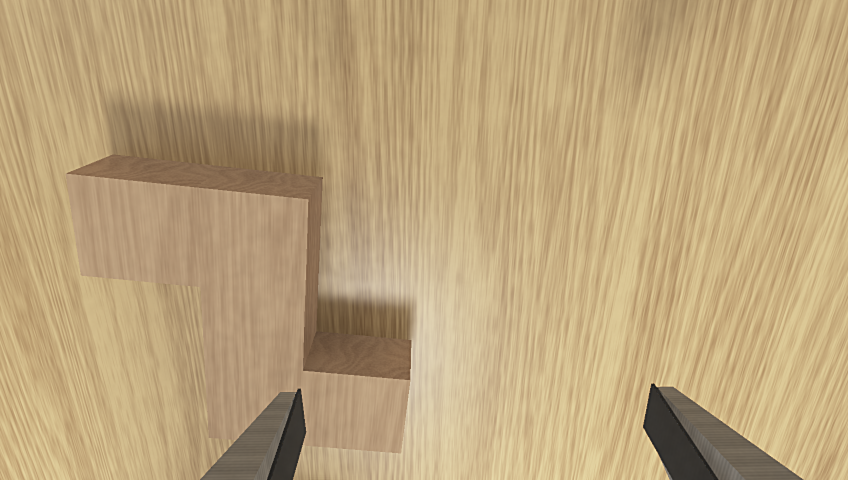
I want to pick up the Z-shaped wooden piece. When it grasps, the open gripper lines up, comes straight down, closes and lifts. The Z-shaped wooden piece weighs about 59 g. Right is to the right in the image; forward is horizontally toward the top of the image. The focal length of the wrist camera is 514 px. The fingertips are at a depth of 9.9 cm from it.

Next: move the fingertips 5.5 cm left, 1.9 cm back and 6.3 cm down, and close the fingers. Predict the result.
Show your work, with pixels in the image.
Open fingertips: [177, 324] and [384, 321]
Their height above the table: 1.0 cm
Way in: clear.
The fingers overlap it by 1.3 cm from their tips.
Width at the pads: 3.0 cm
Once gripped, the pads press on it about 5° from head-on.
Weight: about 59 g
Center of mass: [264, 311], 0.5 cm horizontally from the middle of where it's gripped
The pads can hold that.
Answer: It's held firmly, and lifts cleanly.

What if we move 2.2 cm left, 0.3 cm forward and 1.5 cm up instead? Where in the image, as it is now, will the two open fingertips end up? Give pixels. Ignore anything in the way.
[147, 459] and [551, 453]

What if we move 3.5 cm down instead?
[332, 316] and [590, 312]

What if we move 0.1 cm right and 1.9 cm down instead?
[323, 353] and [615, 349]

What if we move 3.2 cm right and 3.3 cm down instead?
[458, 320] and [719, 316]

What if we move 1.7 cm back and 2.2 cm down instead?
[327, 405] and [597, 401]

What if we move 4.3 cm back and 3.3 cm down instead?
[341, 453] and [574, 450]

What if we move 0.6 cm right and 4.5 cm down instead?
[360, 297] and [601, 294]
